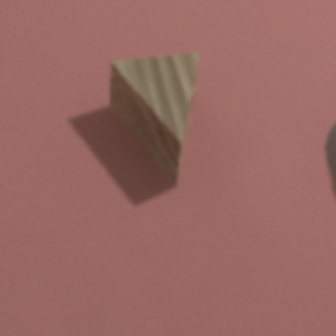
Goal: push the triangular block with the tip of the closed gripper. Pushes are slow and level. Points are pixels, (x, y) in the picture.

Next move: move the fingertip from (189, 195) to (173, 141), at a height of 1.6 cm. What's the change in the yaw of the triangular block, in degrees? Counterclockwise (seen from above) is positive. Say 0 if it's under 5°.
0
